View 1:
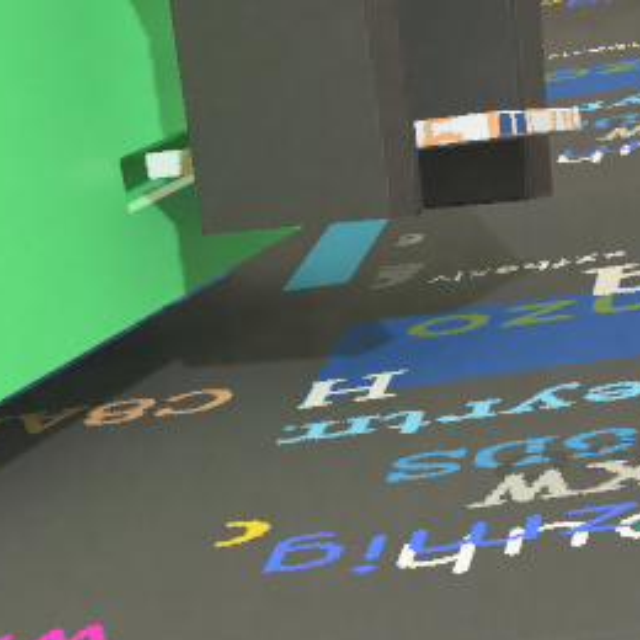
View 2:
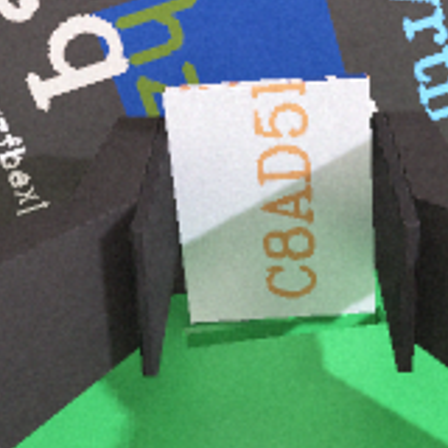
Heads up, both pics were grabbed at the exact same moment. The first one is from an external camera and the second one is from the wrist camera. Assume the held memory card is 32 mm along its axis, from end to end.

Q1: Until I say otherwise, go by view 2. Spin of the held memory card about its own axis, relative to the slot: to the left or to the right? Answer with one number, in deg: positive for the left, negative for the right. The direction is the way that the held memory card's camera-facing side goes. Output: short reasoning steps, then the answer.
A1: Across its leading end, its midline runs from (191, 319) to (374, 308)
Matched to the slot, that would run from (191, 327) to (372, 301)
So it's rolled about 9° to the left
=> 9

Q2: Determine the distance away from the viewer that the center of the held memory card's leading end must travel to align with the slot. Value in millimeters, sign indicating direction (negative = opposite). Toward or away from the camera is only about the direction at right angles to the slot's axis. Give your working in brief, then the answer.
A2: View 2: leading end at (282, 314), slot at (284, 325)
View 1: leading end at (201, 162), slot at (186, 156)
Let g be the gap along the axis, d the offset away from view 2's camera, and s the offset to the right in view 2
s ≈ -0.1 mm
In view 2 it looks 1.5 mm out along the axis: 0.84 g + 0.54 d = 1.5
In view 1 it looks 0.7 mm across the axis (down is positive): 1.0 d - 0.01 s = 0.7
Solving: g = 1.3 mm, d = 0.7 mm
=> -0.7

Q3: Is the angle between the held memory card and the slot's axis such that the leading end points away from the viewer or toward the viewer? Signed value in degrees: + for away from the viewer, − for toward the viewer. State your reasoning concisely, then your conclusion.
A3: If it were straight, the held memory card would be seen about 58° from end-on
It's seen about 58° from end-on
Its tail end leans 58 - 58 = 0°
=> 0
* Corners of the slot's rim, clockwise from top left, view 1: (123, 164), (237, 111), (244, 149), (130, 205)
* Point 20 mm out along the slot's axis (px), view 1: (393, 133)
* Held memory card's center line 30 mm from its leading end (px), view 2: (266, 98)
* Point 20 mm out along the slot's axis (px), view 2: (278, 186)
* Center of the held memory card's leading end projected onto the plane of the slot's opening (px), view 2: (283, 323)
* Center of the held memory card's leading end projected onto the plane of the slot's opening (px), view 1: (187, 163)

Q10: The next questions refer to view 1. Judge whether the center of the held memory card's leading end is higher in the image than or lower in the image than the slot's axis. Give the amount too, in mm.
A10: Lower, 0.7 mm

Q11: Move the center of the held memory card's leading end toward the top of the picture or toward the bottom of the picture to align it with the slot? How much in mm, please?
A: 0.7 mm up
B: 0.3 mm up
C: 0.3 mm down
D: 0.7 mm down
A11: A
